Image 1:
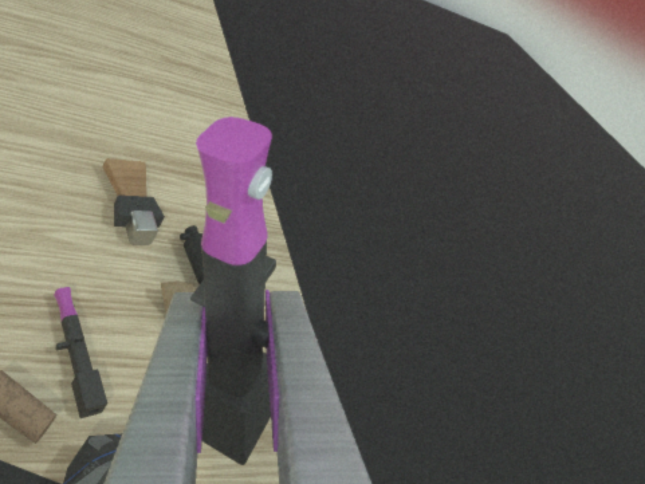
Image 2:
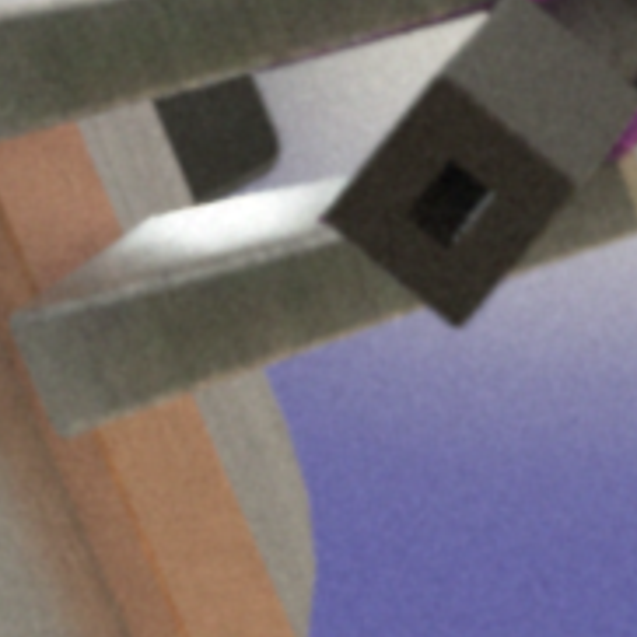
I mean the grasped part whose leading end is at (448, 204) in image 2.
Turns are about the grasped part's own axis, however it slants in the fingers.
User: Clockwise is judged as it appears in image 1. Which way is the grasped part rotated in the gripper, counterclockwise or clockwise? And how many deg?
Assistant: clockwise, 31°
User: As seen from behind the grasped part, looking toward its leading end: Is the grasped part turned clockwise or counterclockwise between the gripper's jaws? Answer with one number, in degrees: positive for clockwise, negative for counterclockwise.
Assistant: 31
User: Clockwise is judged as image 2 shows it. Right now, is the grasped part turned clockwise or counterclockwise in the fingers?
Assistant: counterclockwise
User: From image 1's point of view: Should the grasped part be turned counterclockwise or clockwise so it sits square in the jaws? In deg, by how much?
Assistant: counterclockwise, 31°
